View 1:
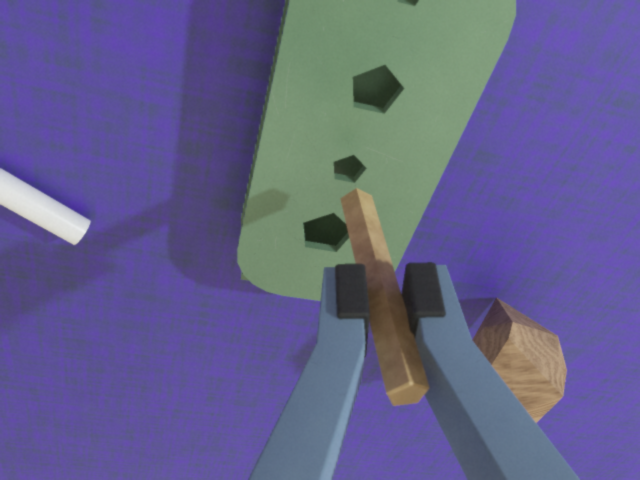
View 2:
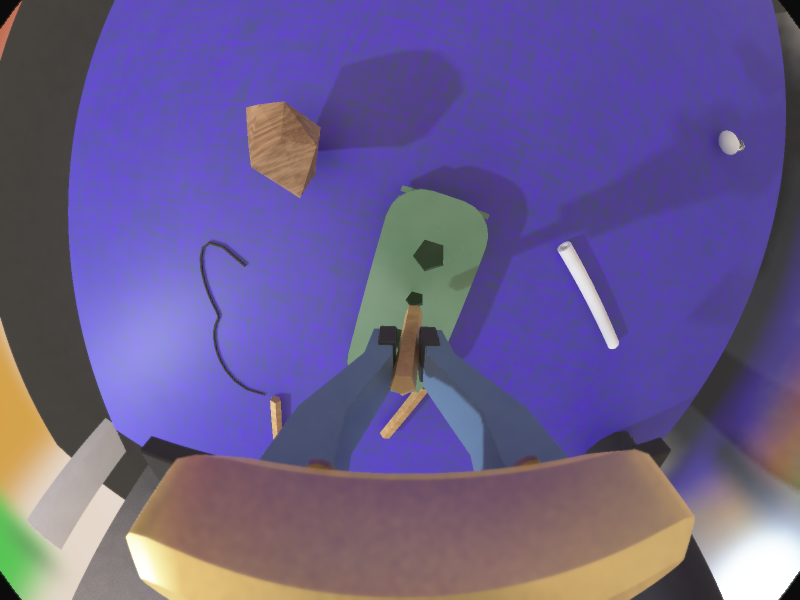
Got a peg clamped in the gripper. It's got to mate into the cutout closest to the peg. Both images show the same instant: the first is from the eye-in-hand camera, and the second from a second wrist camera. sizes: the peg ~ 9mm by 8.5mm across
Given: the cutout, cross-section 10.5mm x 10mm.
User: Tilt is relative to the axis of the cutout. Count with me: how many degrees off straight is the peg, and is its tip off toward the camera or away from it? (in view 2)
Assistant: 2 degrees, away from the camera.
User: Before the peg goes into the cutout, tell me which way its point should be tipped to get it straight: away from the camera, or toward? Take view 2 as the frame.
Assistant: Toward
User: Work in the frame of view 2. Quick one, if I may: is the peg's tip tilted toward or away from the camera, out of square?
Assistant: Away
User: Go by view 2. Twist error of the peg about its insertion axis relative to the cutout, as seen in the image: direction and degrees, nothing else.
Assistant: counterclockwise 15°
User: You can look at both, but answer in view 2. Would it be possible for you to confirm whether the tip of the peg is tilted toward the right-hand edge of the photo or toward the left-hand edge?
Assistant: It is tilted toward the right-hand edge.
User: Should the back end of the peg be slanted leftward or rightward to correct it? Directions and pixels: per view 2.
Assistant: It should be slanted rightward.
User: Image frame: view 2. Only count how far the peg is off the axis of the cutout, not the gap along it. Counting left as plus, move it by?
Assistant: -1 mm
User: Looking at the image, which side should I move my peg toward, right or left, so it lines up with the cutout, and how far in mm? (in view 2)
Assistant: Right, 1 mm
